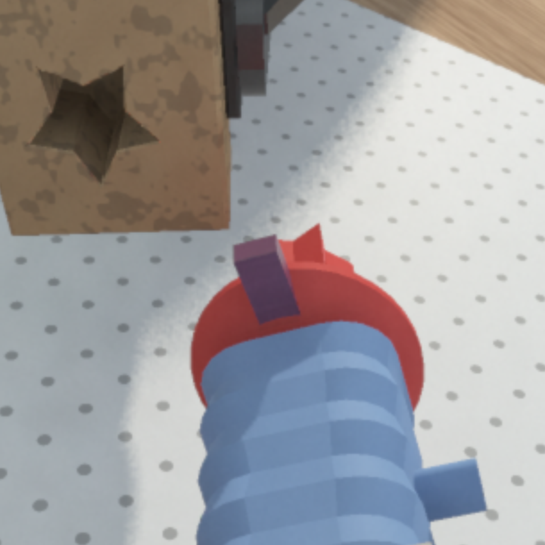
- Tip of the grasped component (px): x=300, y=262
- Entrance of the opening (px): x=90, y=123
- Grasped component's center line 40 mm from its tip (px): x=317, y=484
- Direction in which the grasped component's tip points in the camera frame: [-0.04, -0.74, 0.67]
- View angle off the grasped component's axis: 39 degrees
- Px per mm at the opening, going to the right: 8.1
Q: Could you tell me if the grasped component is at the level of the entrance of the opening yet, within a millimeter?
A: Yes
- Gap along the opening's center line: 0.6 mm
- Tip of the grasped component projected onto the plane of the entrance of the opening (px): x=300, y=259
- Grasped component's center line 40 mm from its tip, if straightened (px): x=317, y=468
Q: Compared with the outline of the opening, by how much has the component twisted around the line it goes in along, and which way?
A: Anticlockwise, 16°.
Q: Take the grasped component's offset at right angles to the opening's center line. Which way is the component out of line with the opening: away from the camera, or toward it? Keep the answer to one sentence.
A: It is out of line away from the camera.
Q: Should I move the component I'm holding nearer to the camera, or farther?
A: I should move it nearer.
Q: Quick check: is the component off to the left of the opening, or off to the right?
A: It's off to the right.
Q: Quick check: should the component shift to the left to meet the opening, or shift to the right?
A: It should shift to the left.
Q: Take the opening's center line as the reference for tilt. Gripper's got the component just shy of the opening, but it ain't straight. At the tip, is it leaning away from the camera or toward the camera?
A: Toward
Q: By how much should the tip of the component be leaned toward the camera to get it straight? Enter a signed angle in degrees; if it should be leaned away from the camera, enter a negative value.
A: -4°
